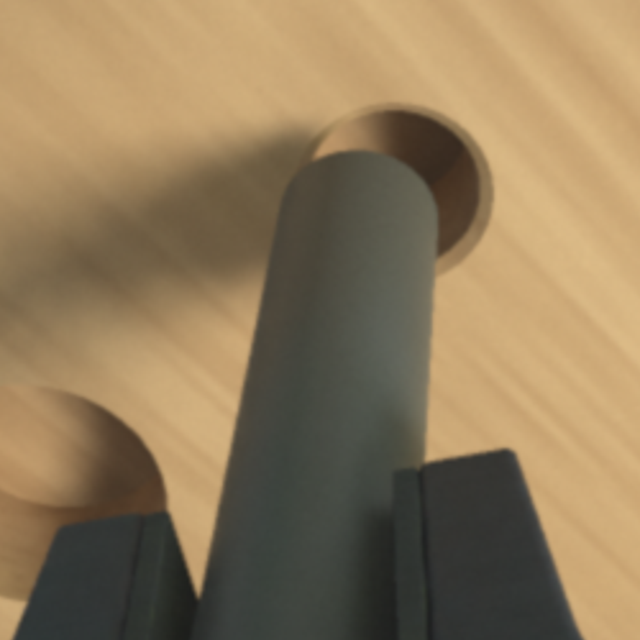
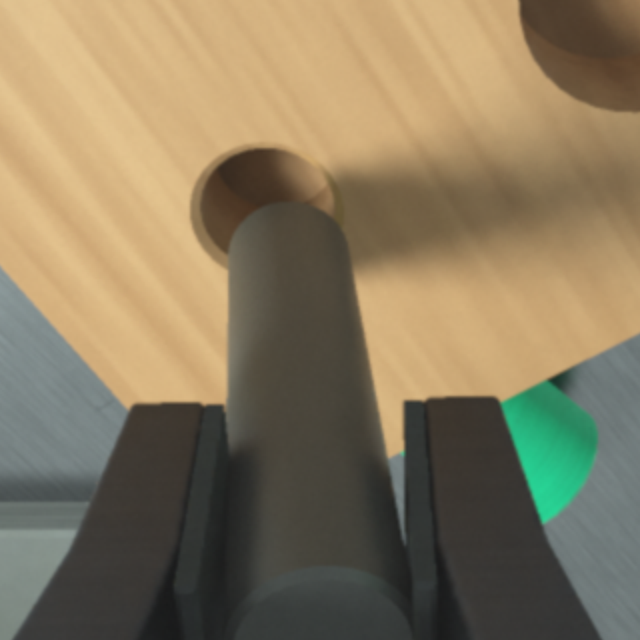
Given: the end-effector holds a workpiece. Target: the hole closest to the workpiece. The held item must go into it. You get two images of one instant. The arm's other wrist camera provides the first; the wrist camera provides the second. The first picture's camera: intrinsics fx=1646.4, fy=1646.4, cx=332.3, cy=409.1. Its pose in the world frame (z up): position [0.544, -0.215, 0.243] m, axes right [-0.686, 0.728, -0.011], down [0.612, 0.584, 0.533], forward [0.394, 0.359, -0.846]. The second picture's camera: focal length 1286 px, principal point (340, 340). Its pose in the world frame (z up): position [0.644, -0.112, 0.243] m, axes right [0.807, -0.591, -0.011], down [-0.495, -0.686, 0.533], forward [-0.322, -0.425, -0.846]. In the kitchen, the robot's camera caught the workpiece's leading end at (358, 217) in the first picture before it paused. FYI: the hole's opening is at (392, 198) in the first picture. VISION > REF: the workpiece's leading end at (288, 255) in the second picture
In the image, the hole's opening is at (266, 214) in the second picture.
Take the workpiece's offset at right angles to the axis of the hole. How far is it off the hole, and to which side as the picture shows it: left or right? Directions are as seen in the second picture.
3.3 mm to the right
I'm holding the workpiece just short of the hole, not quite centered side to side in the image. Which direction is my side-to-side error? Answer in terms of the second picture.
Rightward.
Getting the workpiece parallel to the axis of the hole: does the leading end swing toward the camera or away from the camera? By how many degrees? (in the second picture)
5° toward
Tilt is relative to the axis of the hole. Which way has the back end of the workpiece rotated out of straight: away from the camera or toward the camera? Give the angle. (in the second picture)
Toward the camera, 5°
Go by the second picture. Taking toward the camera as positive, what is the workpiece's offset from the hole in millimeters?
-1.6 mm
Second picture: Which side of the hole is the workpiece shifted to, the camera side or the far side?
The far side, 1.6 mm.
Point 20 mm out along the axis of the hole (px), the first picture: (397, 294)
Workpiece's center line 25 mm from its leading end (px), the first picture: (338, 372)
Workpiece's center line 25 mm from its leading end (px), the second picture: (297, 352)
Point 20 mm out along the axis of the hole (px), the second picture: (256, 292)
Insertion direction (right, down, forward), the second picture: [0.01, -0.53, 0.85]
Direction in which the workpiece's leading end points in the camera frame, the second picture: [-0.07, -0.47, 0.88]
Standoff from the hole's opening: 7.4 mm
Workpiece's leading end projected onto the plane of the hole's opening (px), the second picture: (291, 228)
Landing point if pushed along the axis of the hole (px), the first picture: (358, 184)
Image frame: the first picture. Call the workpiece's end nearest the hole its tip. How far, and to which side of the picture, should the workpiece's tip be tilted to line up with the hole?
4° to the left
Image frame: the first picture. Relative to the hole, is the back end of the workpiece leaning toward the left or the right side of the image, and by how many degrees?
Toward the left side, 4 degrees
